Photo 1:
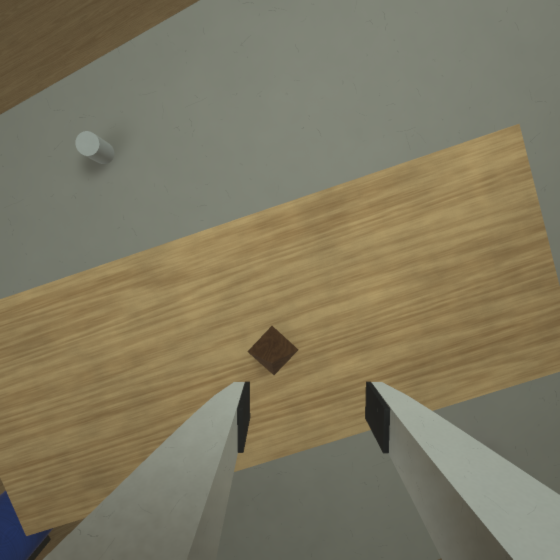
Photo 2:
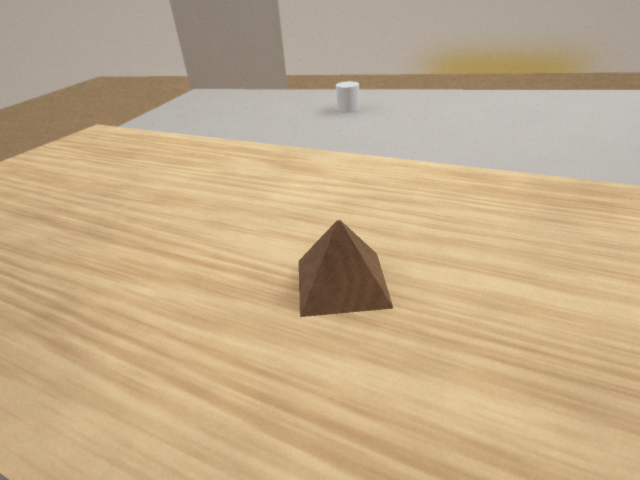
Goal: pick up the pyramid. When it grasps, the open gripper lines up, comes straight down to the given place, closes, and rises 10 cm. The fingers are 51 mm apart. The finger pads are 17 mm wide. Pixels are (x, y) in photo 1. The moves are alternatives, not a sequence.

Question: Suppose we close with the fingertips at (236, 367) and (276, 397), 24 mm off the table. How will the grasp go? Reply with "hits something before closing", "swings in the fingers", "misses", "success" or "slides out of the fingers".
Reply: misses

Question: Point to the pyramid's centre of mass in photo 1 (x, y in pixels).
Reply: (272, 353)

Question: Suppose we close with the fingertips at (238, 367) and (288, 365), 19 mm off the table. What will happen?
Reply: It slips out of the fingers as they lift.
